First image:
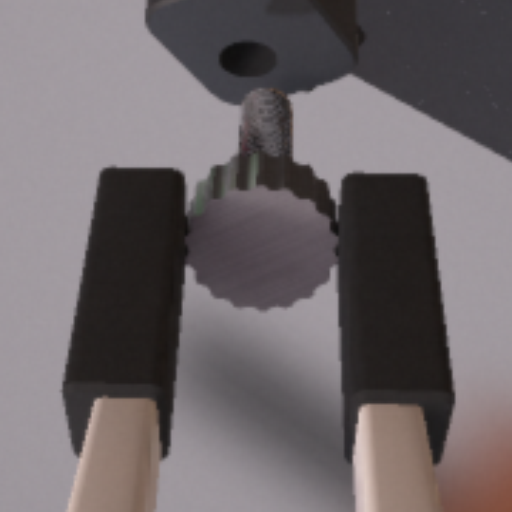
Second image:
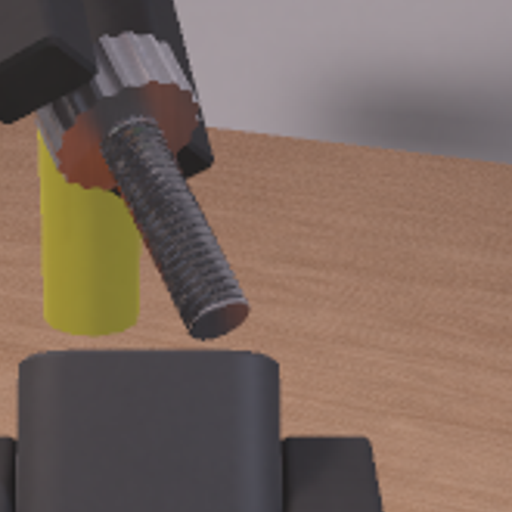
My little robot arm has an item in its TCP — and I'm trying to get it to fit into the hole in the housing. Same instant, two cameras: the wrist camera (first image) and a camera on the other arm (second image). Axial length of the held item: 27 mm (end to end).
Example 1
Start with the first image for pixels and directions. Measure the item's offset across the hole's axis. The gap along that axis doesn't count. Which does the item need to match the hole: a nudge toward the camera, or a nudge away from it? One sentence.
It needs a nudge toward the camera.
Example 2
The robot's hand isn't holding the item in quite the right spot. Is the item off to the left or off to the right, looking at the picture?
It's off to the right.
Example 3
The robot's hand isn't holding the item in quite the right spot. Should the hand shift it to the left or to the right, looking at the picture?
It should shift it to the left.
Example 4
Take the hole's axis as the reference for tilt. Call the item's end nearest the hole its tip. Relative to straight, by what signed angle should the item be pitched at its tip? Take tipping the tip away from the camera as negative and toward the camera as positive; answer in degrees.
+26°
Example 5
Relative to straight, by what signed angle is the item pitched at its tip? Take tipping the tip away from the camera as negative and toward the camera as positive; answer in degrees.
-26°
